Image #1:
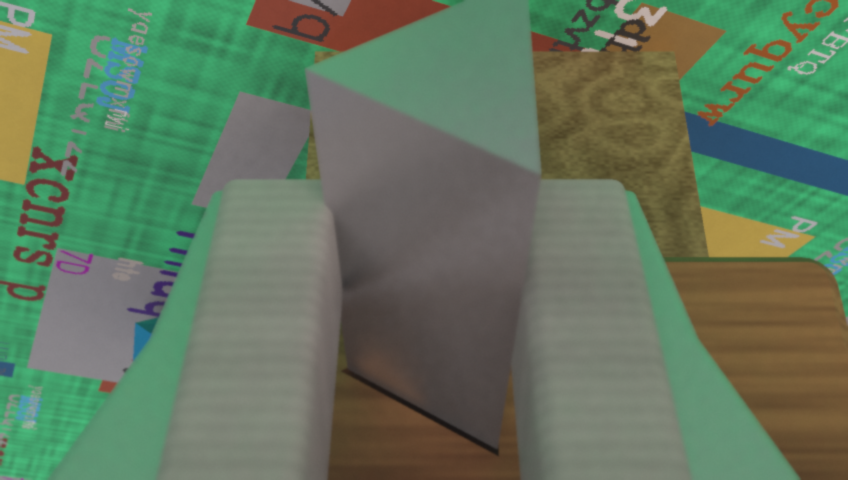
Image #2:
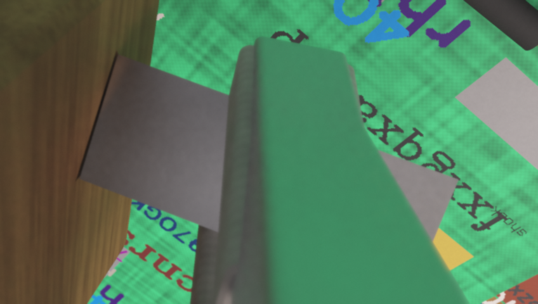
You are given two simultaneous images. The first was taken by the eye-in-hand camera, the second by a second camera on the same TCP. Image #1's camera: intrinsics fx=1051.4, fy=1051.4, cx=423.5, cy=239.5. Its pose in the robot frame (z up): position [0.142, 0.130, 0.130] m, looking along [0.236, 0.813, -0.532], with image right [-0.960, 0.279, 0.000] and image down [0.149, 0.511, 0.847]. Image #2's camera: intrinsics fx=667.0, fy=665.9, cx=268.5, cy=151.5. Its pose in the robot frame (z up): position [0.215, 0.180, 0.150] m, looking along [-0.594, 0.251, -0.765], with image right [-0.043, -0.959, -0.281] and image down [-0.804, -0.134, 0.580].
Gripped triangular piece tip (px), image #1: (445, 368)
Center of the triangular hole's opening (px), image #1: (443, 371)
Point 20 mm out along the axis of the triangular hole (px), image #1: (447, 270)
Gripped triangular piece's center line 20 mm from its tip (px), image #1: (449, 266)
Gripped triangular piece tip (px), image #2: (112, 114)
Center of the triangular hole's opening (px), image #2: (110, 113)
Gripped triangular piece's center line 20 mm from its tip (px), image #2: (250, 166)
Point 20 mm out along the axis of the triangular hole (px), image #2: (248, 166)
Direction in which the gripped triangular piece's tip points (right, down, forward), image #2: [-0.93, -0.35, 0.07]
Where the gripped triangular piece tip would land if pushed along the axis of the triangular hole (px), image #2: (110, 114)
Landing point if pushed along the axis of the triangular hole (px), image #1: (445, 369)
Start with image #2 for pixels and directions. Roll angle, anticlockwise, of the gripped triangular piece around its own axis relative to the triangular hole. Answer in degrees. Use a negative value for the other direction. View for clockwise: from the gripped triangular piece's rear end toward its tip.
0.0
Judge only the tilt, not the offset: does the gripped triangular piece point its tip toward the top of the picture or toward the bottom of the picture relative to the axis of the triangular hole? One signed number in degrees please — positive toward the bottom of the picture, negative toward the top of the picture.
0.2
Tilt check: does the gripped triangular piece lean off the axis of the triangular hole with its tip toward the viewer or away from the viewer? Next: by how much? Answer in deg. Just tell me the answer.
0.3 deg toward
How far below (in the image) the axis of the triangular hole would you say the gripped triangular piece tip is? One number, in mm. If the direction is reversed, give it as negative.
0.0
